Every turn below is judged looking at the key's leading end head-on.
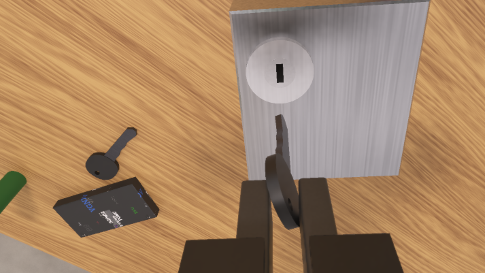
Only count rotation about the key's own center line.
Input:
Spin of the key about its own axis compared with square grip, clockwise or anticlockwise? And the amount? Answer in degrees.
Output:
Clockwise, 19 degrees
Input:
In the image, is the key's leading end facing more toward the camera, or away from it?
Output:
Away
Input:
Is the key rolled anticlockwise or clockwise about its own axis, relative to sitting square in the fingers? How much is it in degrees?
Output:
Clockwise, 19 degrees
